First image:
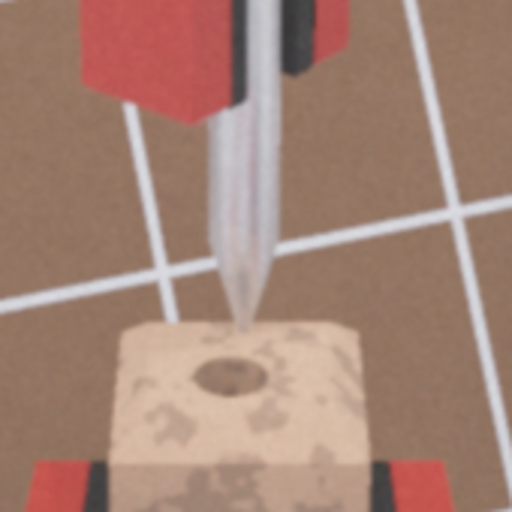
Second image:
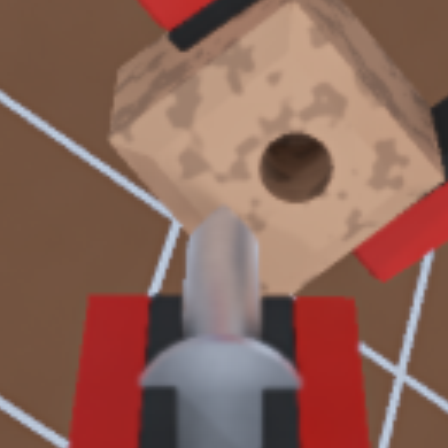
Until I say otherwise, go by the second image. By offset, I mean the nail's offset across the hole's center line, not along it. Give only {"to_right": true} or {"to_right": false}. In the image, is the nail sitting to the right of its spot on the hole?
{"to_right": false}

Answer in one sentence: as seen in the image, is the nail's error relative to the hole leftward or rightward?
Its error is leftward.

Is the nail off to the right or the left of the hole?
It's off to the left.

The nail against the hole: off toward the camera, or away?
away
